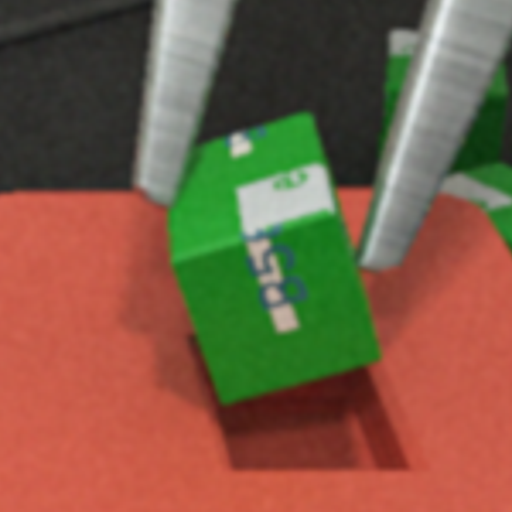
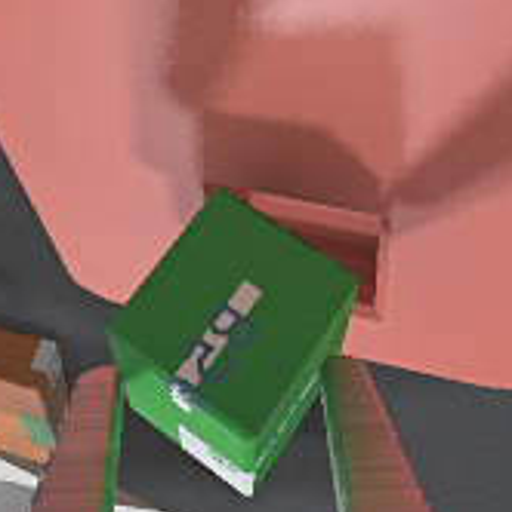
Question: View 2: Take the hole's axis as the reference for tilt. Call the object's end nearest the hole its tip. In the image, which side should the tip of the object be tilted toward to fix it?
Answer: Left
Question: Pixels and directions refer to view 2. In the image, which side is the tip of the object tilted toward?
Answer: Right
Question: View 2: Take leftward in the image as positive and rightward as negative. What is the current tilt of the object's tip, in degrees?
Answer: -21°
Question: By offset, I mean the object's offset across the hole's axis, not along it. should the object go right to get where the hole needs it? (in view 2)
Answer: yes
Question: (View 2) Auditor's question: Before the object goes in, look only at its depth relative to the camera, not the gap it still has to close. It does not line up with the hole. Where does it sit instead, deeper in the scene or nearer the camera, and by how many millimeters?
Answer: Nearer the camera, 8.2 mm
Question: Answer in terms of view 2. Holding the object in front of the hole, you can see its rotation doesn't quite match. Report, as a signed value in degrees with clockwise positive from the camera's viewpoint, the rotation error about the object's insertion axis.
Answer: +5 degrees
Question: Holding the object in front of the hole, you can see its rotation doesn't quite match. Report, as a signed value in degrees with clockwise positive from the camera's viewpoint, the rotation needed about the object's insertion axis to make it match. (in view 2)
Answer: -5 degrees
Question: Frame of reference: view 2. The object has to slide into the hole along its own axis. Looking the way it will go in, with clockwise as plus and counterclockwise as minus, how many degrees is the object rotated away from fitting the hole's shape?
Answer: +5°
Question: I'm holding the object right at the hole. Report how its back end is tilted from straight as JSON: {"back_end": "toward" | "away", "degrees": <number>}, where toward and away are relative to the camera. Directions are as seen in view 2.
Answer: {"back_end": "away", "degrees": 2}
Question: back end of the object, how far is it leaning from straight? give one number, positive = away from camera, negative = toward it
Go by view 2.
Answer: +2°
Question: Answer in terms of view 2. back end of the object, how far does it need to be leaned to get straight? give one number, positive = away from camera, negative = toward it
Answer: -2°
